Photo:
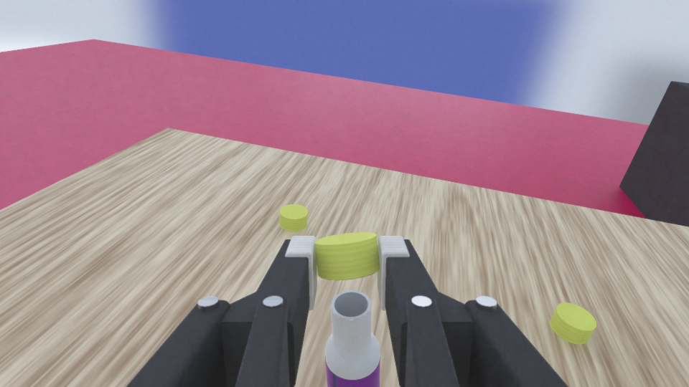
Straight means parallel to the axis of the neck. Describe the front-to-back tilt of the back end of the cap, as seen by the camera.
Leaning away from the camera
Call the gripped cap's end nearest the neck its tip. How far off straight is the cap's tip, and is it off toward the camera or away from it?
26°, toward the camera
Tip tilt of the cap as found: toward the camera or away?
As found, the tip is tilted 26° toward the camera.
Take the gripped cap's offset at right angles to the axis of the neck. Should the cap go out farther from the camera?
Yes
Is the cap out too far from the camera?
No
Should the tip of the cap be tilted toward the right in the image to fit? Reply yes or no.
no
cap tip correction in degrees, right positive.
-5
